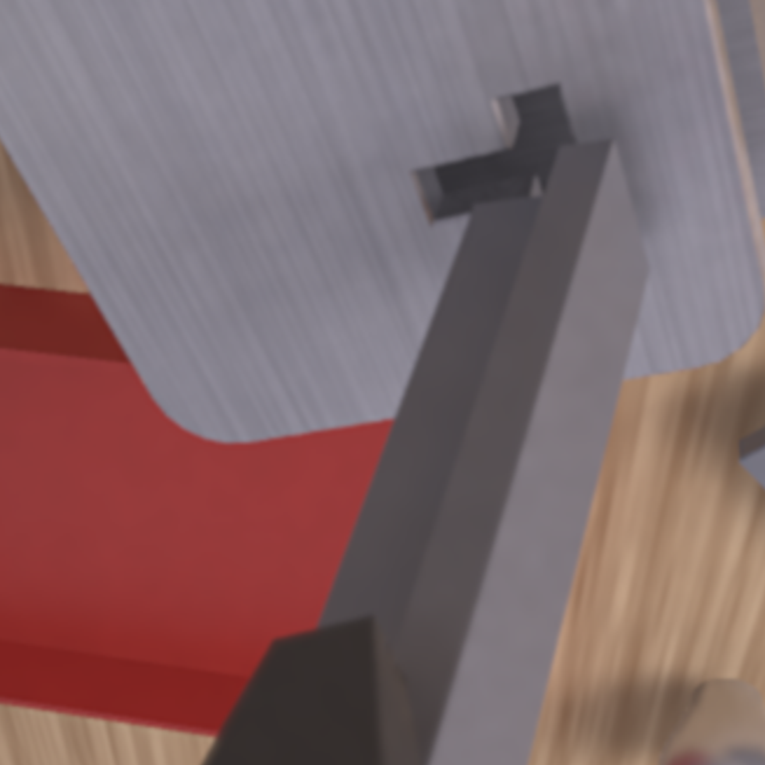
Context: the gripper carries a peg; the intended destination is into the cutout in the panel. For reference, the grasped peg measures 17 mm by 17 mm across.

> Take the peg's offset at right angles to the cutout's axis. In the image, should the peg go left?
Yes

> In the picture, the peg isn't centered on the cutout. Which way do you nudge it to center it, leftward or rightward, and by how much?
Leftward, 7 mm

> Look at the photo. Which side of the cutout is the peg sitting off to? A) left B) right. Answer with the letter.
B

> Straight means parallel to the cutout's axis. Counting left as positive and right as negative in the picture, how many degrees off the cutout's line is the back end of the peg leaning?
4°

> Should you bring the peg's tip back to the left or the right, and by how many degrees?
The left, 4°

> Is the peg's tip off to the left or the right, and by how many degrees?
The right, 4°

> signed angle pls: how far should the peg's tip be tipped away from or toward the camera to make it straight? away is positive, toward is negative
+9°

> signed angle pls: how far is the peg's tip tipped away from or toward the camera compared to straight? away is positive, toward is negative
-9°

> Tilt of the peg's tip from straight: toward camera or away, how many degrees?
Toward, 9°
